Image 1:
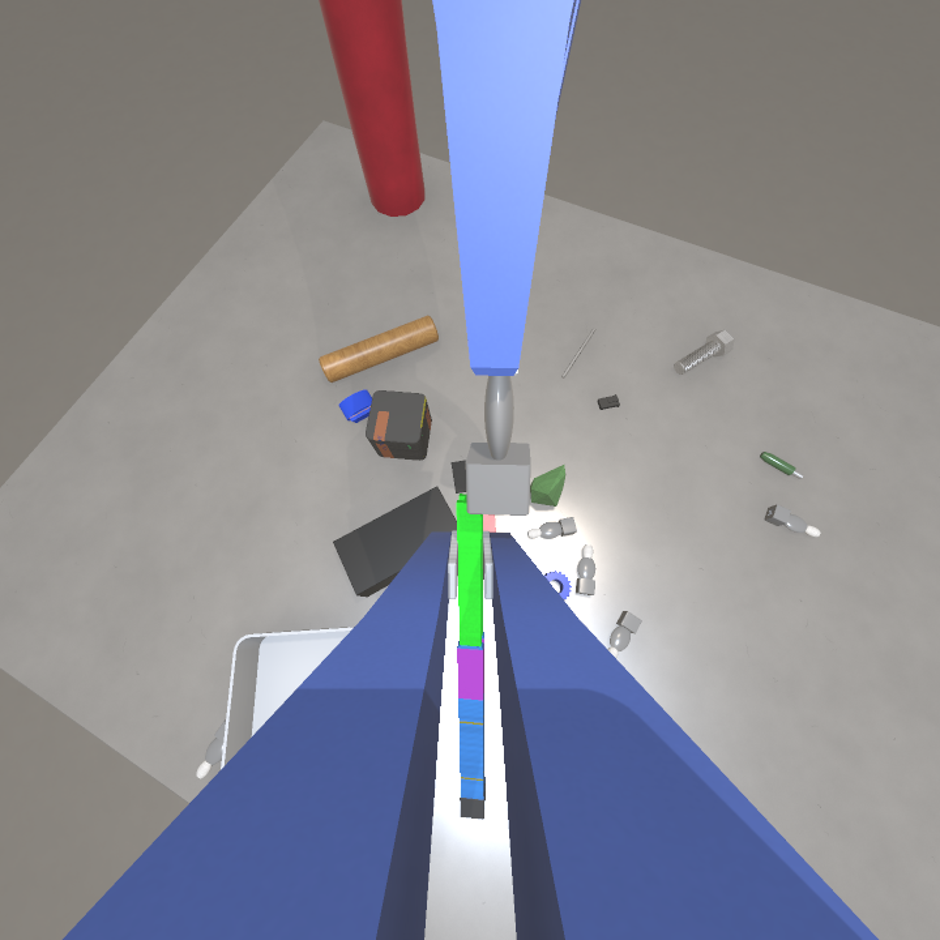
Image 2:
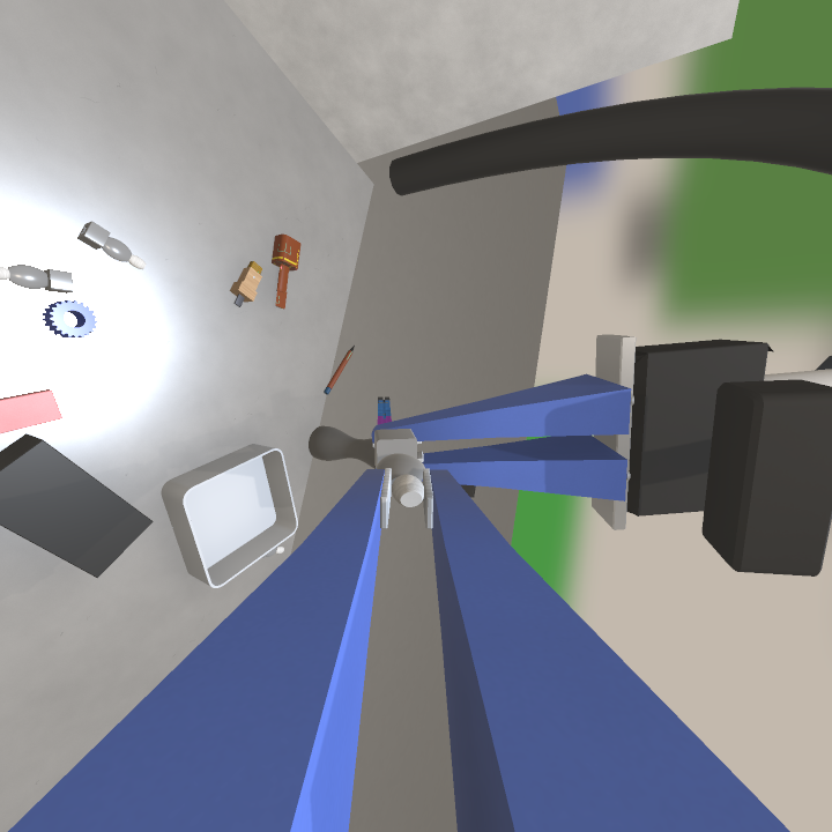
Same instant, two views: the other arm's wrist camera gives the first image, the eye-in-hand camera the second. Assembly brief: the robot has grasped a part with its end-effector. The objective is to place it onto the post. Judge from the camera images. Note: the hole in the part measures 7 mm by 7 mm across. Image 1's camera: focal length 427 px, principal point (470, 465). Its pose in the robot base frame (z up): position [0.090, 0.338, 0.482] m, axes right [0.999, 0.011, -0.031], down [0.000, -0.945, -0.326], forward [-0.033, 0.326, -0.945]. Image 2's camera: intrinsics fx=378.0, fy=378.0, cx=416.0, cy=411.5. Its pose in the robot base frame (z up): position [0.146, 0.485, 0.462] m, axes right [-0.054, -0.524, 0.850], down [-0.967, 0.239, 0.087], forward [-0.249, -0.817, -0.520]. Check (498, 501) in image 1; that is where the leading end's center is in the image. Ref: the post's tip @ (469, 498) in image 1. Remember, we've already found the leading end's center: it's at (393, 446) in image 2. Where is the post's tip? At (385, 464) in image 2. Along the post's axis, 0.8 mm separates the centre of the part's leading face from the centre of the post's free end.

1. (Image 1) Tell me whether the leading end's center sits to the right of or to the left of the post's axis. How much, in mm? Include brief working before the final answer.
Leading end at (498, 501), post at (469, 498)
Gap along the axis ≈ 0.8 mm
Pushed straight on, it lands at (498, 503)
Its miss has a component of 28.9 px to the right
Scale that way ≈ 3.78 px/mm
Offset = 28.9 / 3.78 = 7.6 mm
=> Right, 7.6 mm
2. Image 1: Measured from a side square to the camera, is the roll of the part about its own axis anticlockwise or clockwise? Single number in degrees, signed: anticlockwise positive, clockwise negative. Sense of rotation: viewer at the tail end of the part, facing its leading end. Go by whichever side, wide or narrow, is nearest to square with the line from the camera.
-2
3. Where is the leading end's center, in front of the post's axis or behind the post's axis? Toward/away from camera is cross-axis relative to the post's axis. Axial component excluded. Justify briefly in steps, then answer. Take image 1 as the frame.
Image 1: leading end at (498, 501), post at (469, 498)
Image 2: leading end at (393, 446), post at (385, 464)
Let g be the gap along the axis, d the offset away from image 1's camera, and s the offset to the right in image 1
s ≈ 7.7 mm
In image 1 it looks -0.8 mm out along the axis: 0.93 g + 0.38 d - 0.01 s = -0.8
In image 2 it looks 3.3 mm across the axis (right is positive): -1.0 d - 0.05 s = 3.3
Solving: g = 0.7 mm, d = -3.7 mm
=> In front
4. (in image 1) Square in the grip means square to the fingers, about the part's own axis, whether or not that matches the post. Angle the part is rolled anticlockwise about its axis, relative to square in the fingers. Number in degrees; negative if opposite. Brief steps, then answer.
Across its leading end, its midline runs from (469, 500) to (528, 501)
Square in the fingers, that would run from (469, 500) to (528, 501)
So it's rolled about 0°
=> 0
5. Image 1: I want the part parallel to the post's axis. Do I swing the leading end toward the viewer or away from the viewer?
Toward
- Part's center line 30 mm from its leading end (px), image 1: (499, 386)
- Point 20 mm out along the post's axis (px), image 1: (469, 425)
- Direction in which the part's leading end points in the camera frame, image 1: [0.02, 0.92, 0.38]
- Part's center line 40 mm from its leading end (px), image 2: (407, 489)
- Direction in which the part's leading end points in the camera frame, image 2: [-0.17, -0.25, 0.95]
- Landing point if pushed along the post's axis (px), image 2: (393, 446)
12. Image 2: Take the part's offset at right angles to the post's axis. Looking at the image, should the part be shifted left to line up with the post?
Yes
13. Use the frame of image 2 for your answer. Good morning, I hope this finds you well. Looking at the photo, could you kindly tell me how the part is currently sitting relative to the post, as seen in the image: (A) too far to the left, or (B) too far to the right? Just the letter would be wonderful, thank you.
B
